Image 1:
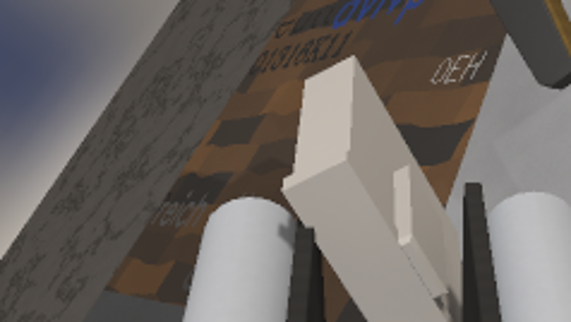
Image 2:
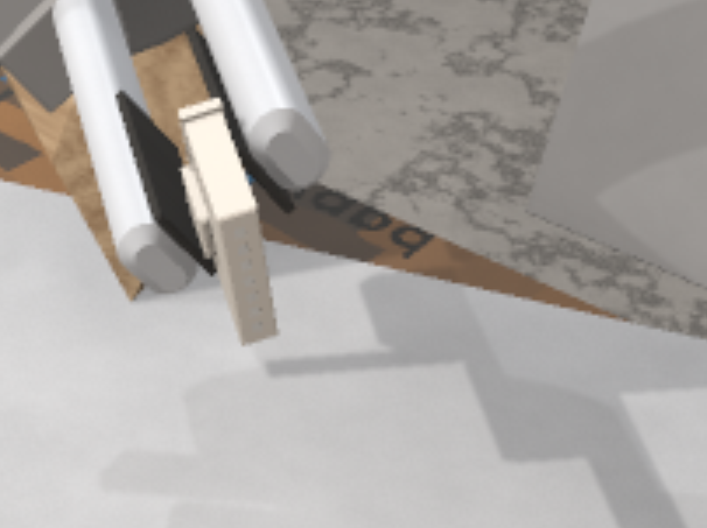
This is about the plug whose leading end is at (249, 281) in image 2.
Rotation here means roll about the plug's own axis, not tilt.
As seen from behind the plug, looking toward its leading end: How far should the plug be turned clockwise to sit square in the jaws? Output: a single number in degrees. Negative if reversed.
27.2

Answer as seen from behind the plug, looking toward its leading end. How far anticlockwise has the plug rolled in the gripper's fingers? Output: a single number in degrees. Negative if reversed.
27.2
